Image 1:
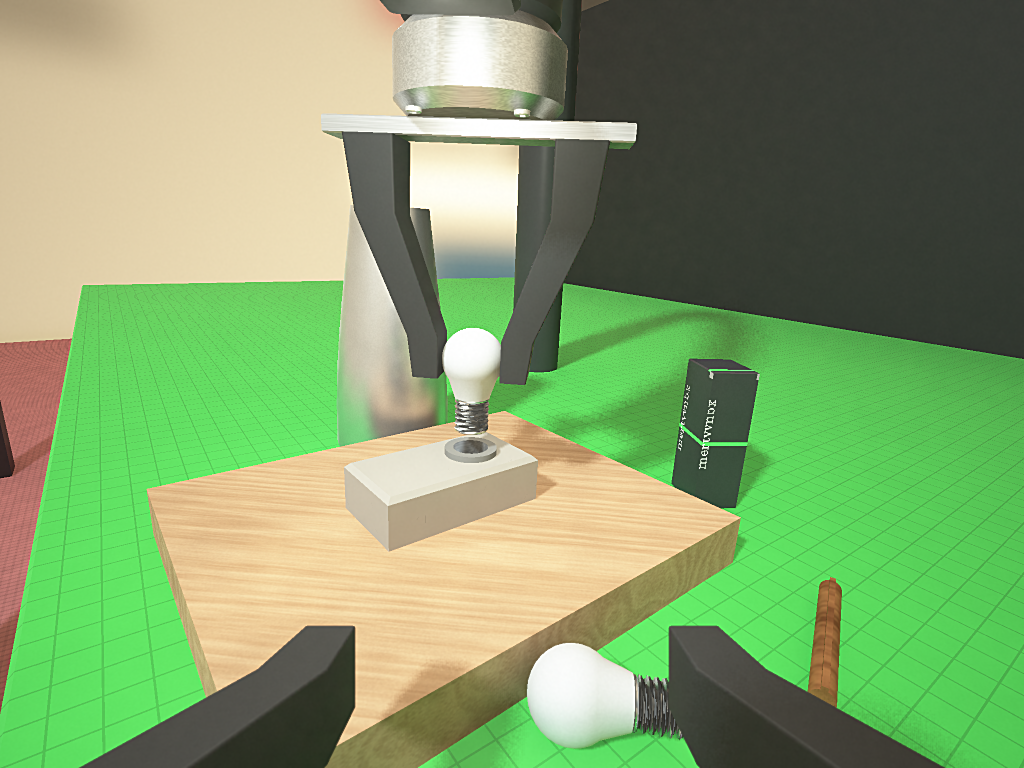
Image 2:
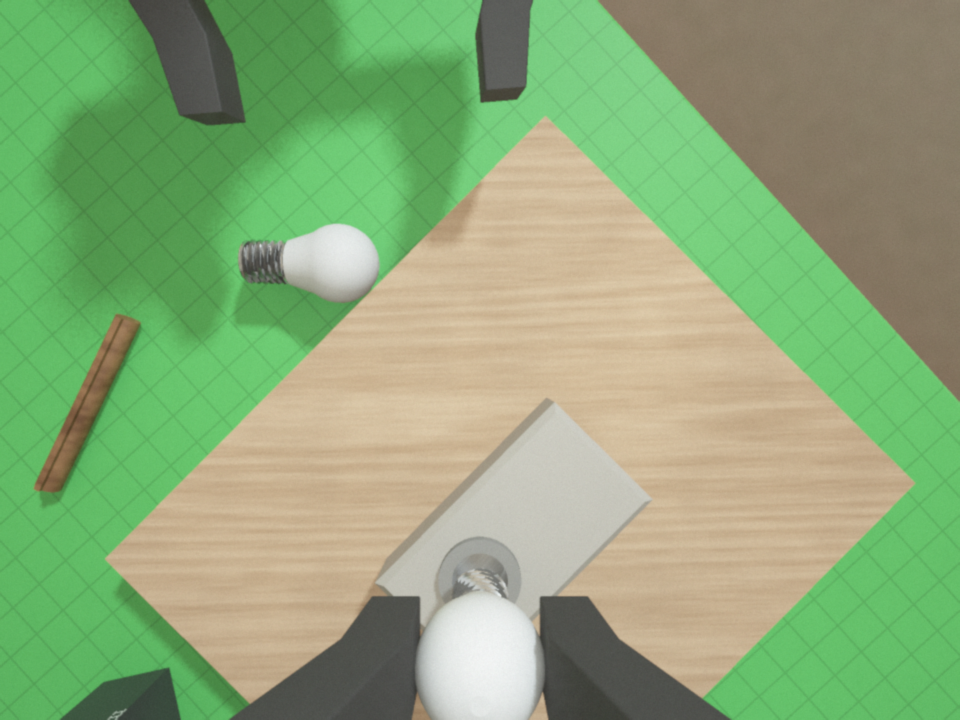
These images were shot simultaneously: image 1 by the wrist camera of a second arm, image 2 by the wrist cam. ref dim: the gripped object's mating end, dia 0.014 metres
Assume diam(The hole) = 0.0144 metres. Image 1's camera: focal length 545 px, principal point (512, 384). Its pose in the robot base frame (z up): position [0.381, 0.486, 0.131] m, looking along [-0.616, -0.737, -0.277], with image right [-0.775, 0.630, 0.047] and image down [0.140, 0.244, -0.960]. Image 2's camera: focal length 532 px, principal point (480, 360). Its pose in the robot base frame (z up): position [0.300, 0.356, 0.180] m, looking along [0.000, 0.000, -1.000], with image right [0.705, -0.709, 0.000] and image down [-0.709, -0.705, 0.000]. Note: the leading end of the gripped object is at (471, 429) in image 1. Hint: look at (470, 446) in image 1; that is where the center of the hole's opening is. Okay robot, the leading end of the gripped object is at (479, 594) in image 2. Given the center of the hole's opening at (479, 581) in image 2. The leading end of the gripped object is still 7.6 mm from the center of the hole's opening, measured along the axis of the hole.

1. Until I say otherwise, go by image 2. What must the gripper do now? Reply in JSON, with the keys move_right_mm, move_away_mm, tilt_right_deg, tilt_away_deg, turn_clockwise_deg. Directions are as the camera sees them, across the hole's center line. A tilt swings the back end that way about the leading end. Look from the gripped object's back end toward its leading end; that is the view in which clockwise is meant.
{"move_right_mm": 0.0, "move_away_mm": -0.1, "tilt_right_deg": 0, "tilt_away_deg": 0, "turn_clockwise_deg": 0}
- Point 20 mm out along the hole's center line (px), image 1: (472, 400)
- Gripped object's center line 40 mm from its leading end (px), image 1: (473, 332)
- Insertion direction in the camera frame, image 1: [-0.05, 0.96, 0.28]
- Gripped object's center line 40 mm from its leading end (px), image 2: (480, 700)
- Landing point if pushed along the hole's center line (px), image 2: (479, 581)
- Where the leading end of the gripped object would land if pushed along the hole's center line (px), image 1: (470, 446)
